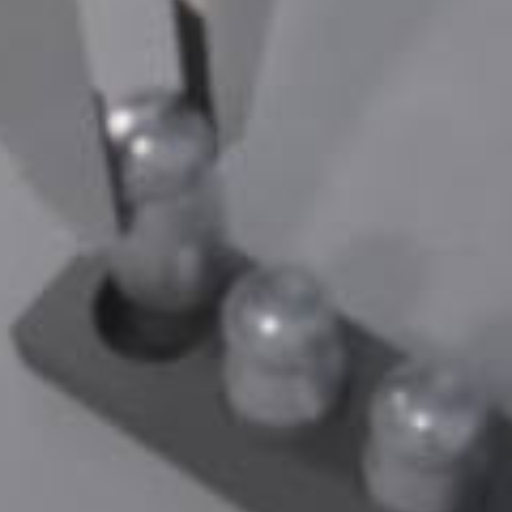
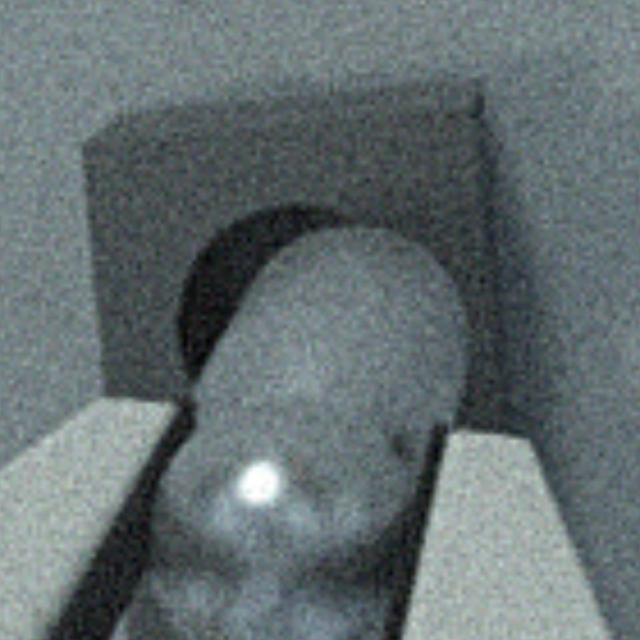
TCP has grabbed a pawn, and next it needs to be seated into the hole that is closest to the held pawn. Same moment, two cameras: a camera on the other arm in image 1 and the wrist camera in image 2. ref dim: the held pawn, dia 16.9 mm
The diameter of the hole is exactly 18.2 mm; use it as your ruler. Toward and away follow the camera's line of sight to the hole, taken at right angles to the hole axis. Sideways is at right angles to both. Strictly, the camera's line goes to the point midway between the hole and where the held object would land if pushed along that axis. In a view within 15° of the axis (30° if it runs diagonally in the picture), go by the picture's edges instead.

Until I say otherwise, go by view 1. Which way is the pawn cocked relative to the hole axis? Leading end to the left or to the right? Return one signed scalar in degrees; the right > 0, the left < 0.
-1
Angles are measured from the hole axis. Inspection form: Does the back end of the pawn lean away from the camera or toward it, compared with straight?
The back end leans 2° toward the camera.
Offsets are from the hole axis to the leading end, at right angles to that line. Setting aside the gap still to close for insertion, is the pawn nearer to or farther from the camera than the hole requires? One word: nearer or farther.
farther
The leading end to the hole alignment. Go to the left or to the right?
Left
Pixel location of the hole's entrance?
(154, 307)
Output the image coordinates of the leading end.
(170, 260)
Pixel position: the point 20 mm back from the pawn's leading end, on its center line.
(160, 191)
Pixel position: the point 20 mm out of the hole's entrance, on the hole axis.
(138, 238)
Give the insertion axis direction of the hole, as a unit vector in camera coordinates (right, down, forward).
[0.00, 0.45, 0.89]
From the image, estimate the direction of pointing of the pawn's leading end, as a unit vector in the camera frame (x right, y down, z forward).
[-0.03, 0.42, 0.90]
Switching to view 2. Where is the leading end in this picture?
(354, 339)
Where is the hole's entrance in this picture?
(296, 323)
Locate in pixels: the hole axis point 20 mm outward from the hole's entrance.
(250, 413)
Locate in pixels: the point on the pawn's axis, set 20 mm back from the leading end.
(313, 448)
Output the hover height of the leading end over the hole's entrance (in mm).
6.2
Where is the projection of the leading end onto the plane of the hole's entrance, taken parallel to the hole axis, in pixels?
(364, 314)
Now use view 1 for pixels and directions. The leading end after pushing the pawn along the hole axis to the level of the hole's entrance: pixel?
(175, 280)
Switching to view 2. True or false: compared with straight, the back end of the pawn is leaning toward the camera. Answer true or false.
false
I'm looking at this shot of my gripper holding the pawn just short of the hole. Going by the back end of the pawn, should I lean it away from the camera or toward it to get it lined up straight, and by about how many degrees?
Toward the camera, 2°
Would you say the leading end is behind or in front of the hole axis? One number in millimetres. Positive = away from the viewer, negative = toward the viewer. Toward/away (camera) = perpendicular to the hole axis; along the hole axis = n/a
-2.8
